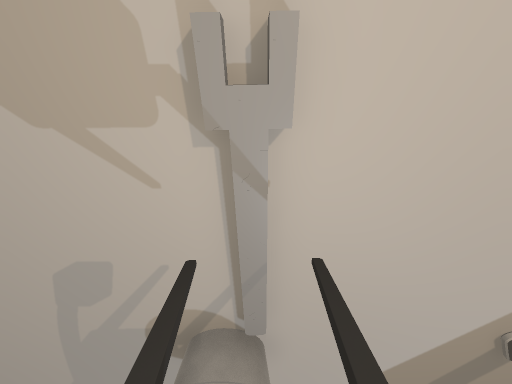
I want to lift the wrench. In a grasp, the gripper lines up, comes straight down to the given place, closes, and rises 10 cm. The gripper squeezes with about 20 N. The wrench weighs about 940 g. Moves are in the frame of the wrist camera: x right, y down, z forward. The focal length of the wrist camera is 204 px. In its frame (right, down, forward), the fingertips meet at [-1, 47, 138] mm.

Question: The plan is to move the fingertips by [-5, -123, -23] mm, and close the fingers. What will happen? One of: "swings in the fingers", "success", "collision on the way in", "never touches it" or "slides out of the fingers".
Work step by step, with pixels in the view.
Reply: Open fingertips: [174, 56] and [313, 55]
Their height above the table: 7 mm
Way in: clear.
The fingers overlap it by 7 mm from their tips.
Width at the pads: 54 mm
Once gripped, the pads press on it head-on.
Weight: about 940 g
Center of mass: [252, 222], 116 mm horizontally from the middle of where it's gripped
That's more twist than the pads can resist.
Answer: swings in the fingers

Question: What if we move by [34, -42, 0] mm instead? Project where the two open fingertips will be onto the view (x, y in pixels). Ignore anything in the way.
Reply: [247, 199] and [362, 197]

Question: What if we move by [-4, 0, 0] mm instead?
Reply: [190, 262] and [305, 260]
